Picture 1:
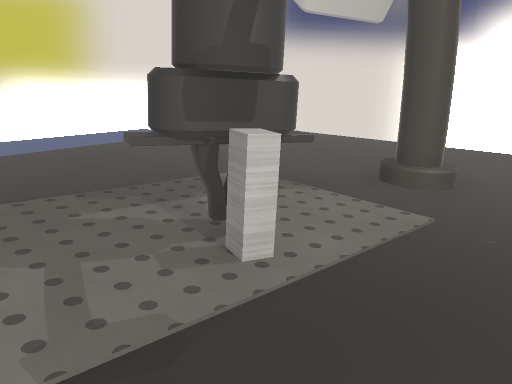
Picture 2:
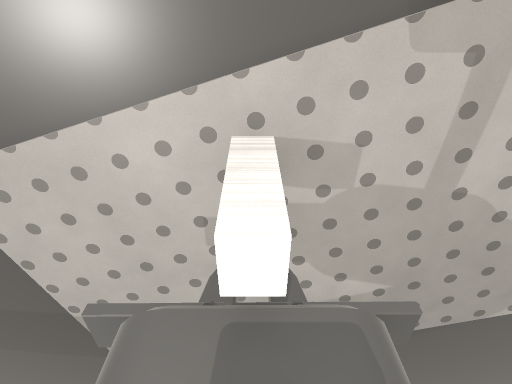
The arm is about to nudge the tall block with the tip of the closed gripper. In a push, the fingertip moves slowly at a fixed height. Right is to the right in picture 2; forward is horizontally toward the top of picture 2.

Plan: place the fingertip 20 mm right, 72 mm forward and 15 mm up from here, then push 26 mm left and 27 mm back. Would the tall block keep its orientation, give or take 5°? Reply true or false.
false
